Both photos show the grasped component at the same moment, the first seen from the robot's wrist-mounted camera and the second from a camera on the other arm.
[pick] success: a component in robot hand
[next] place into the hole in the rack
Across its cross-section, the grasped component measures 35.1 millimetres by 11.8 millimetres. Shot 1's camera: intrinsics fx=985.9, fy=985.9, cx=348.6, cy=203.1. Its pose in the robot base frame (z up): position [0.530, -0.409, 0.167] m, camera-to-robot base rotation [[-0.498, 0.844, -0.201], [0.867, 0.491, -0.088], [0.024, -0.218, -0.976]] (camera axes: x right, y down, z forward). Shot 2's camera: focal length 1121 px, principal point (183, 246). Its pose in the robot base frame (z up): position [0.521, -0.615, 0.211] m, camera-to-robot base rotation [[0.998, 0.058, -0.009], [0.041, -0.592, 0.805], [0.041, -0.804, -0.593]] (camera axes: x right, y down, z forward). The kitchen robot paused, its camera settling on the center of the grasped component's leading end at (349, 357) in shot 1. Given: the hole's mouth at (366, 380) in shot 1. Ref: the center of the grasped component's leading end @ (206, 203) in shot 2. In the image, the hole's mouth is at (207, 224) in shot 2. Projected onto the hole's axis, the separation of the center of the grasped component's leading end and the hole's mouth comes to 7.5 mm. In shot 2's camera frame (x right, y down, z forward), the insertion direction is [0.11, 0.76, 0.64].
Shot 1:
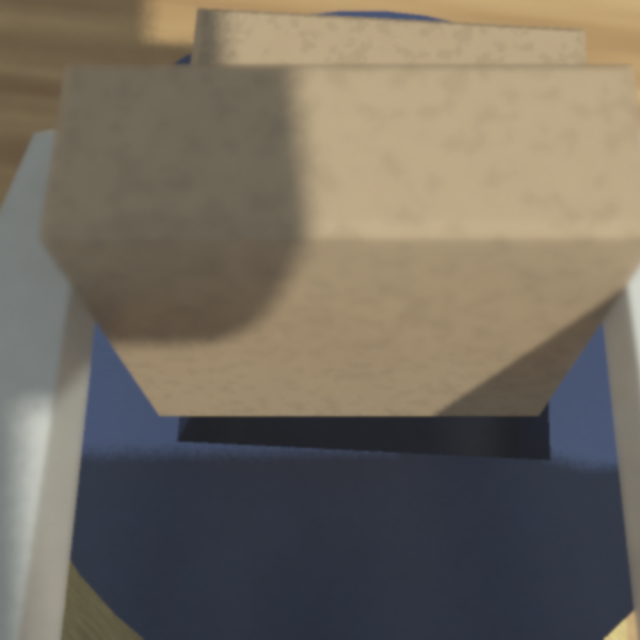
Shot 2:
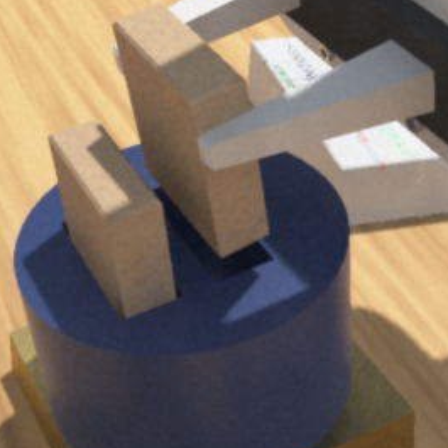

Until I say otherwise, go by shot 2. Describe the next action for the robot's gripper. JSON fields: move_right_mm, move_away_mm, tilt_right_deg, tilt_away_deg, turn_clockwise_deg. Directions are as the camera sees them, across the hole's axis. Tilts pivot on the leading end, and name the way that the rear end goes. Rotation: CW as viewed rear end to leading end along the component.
{"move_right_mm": -0.3, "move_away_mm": 2.1, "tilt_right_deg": 3, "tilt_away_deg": 3, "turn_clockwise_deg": 2}
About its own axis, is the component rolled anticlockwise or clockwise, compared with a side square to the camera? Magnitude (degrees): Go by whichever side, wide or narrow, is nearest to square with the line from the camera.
21° anticlockwise
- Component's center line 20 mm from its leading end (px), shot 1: (349, 278)
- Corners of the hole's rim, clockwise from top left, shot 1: (191, 304), (546, 322), (550, 460), (176, 441)
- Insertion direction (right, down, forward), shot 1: [-0.03, 0.38, 0.93]
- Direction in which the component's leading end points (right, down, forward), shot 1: [0.00, 0.45, 0.90]
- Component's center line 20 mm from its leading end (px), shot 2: (192, 132)
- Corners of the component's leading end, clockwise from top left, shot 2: (152, 173), (191, 155), (264, 236), (222, 256)
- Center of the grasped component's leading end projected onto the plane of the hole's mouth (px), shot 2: (209, 229)
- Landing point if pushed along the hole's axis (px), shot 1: (346, 374)
